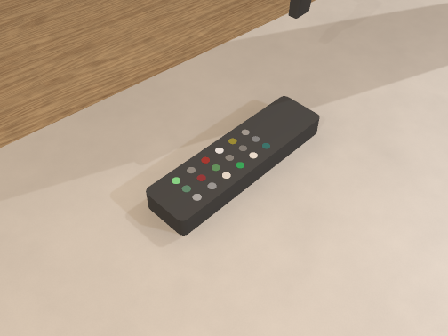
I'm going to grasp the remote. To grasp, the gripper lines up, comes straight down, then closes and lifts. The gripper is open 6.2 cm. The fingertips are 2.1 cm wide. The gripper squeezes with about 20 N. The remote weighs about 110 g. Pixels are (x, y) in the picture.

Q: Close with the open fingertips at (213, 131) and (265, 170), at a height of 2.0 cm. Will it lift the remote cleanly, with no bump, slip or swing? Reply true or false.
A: false
